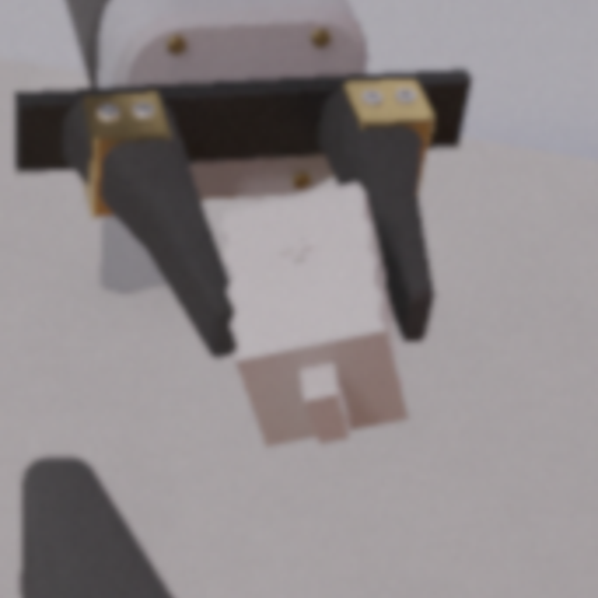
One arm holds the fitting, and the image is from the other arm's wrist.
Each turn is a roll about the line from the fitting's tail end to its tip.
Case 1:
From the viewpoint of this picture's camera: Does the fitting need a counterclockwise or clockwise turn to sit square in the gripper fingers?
Clockwise

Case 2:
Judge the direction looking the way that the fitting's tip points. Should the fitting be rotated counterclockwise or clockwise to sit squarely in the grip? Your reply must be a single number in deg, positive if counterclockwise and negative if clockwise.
+20
